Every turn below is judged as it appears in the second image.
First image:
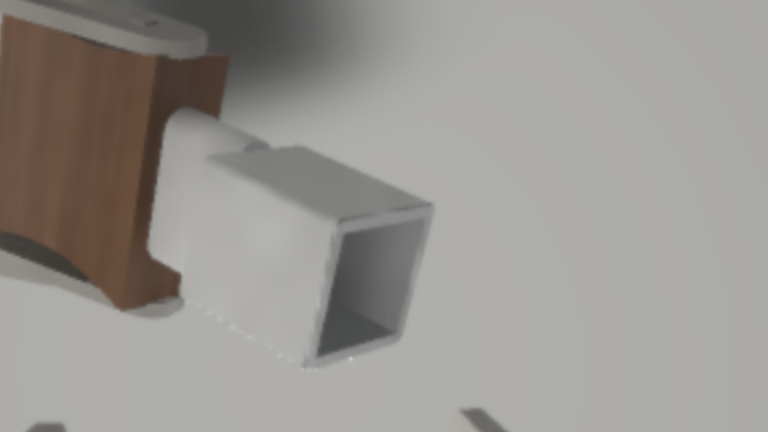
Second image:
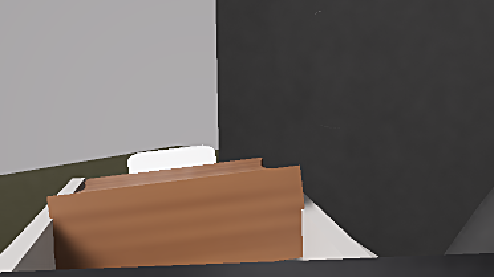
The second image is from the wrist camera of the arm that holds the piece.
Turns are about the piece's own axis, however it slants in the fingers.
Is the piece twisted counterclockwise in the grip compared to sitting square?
Yes
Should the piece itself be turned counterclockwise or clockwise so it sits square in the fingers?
Clockwise
